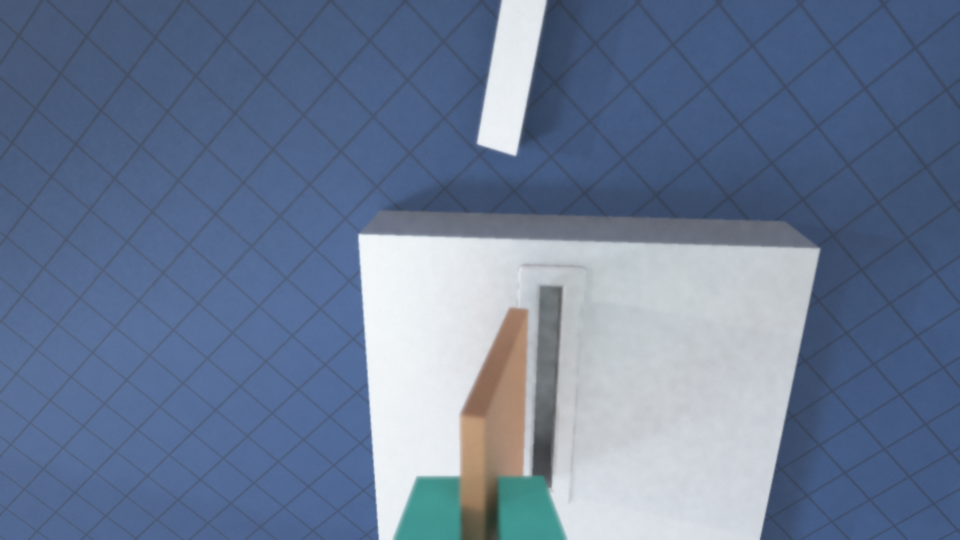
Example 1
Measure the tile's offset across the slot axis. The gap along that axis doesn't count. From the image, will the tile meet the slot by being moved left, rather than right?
No
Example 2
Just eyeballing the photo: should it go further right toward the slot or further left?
It should go further right.
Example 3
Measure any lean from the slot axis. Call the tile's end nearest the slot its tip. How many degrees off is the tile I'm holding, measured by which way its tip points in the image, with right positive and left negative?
8°
